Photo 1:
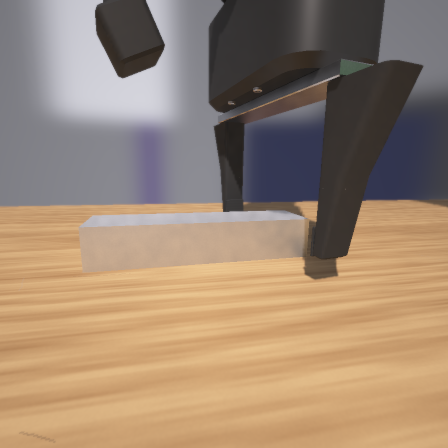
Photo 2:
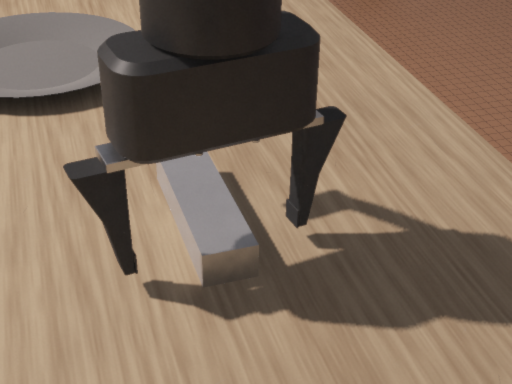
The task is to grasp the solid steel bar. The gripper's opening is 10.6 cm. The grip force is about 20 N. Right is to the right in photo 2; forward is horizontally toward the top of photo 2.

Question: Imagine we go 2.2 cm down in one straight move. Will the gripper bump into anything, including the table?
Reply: Yes.
